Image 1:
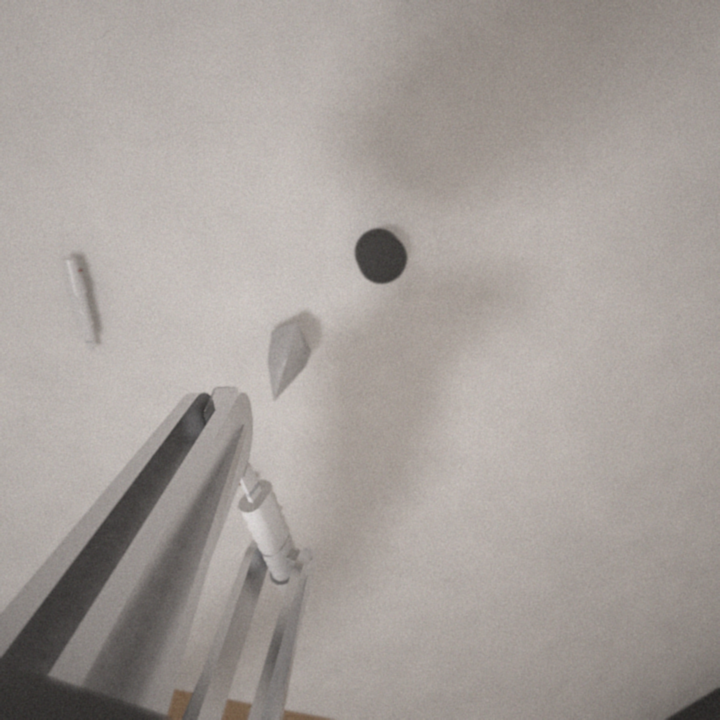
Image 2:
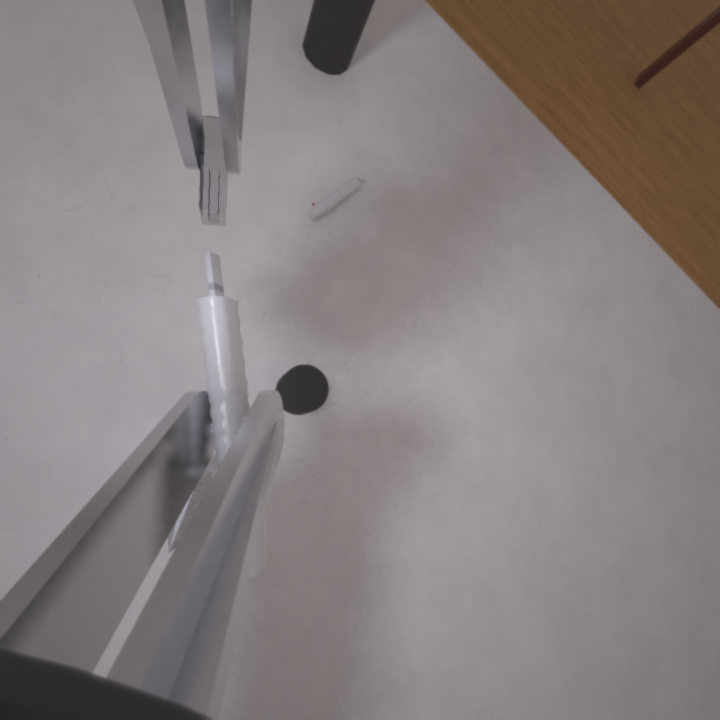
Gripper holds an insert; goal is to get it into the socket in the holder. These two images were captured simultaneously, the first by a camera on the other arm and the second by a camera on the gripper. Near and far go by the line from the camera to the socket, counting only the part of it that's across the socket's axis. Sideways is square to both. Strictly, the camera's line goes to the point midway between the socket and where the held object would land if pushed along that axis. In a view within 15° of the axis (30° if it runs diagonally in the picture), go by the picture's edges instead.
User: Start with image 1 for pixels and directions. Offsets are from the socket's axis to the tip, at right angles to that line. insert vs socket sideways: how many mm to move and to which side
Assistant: 1.4 mm, left
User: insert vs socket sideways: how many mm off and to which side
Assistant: 1.4 mm, right
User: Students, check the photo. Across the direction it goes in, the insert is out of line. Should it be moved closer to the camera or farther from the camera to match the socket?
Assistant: Closer
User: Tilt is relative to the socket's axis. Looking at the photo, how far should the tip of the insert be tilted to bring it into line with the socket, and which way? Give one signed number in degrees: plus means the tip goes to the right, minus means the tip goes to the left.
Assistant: 7°
